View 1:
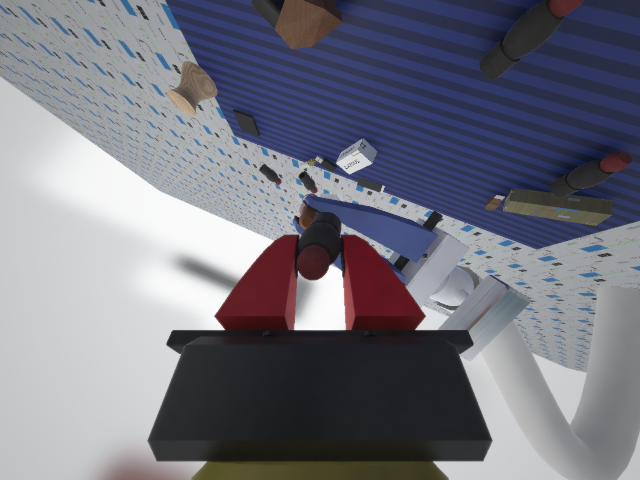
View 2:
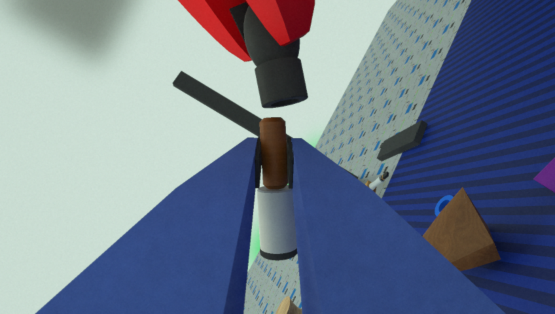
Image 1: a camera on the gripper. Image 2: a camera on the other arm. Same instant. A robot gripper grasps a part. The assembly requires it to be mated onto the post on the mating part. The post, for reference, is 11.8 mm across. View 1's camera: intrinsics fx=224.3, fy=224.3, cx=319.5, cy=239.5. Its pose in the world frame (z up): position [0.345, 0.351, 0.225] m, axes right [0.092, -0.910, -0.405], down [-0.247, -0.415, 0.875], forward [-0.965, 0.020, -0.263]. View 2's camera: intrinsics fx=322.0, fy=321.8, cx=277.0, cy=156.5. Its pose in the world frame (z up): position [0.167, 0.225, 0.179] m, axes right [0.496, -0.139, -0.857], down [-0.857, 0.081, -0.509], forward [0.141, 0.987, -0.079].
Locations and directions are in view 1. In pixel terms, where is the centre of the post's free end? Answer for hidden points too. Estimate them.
(307, 222)
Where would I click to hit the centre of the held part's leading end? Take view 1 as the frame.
(326, 225)
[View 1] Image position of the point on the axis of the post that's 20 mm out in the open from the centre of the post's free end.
(305, 231)
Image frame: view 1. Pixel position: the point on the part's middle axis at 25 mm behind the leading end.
(320, 242)
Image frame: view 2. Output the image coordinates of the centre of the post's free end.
(272, 117)
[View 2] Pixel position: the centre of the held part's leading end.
(285, 102)
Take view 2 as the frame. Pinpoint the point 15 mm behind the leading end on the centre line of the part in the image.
(278, 67)
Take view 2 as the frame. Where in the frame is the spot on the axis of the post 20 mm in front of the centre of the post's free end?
(269, 72)
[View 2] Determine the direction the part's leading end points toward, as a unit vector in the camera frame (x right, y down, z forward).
[0.19, 0.98, 0.00]
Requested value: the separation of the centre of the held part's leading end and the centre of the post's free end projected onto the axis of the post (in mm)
5.4 mm
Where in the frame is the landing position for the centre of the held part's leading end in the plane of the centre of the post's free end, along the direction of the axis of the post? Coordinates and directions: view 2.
(285, 115)
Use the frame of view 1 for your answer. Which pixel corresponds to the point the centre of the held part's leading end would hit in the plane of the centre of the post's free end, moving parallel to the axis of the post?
(326, 223)
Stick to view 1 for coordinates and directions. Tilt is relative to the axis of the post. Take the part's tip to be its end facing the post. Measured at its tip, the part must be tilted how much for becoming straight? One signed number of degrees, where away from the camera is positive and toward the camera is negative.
+5°
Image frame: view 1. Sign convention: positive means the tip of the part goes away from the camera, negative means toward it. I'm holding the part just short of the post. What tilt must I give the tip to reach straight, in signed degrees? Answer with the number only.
5
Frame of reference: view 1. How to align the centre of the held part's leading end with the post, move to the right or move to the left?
left
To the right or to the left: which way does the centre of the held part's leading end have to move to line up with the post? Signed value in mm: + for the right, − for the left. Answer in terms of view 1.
-12.8
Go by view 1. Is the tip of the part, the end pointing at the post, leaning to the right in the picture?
Yes
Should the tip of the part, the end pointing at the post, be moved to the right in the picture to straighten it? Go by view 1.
No
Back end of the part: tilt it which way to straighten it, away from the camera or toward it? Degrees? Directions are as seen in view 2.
Toward the camera, 5°
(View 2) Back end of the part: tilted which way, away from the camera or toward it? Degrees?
Away from the camera, 5°
